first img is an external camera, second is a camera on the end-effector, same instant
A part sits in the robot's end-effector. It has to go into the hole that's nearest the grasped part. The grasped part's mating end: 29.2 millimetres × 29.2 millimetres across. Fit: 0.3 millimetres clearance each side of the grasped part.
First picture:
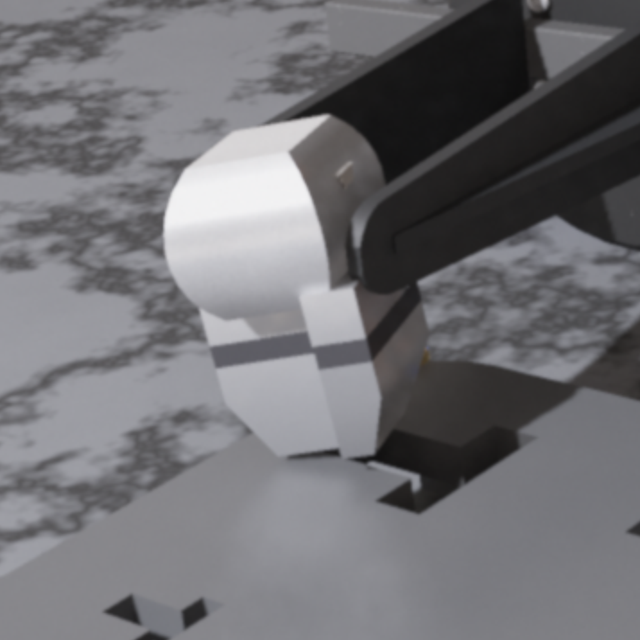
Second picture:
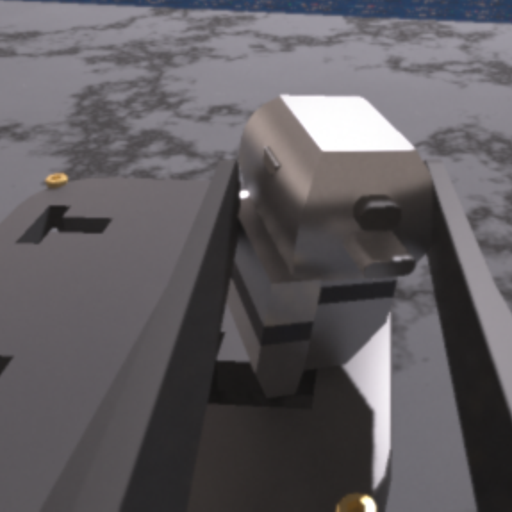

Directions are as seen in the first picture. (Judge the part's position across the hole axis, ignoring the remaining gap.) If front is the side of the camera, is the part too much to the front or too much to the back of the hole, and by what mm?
Too much to the back, 4.1 mm.
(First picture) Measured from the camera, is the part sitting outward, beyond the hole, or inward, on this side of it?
Outward
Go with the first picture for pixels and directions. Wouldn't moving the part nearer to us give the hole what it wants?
Yes
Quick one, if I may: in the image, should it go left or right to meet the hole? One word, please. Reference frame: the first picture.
right
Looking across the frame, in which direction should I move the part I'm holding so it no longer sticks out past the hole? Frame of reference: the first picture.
To the right.
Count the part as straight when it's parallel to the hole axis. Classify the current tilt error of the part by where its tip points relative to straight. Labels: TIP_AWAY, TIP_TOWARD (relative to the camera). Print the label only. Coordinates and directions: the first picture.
TIP_TOWARD
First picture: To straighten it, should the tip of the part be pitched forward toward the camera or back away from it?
The tip should be pitched back away from the camera.
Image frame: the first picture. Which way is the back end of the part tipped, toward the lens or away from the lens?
Away from the lens
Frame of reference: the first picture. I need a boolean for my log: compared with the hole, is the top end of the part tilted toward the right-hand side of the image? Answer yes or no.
no
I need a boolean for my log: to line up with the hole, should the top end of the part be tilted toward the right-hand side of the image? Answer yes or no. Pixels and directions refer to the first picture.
yes
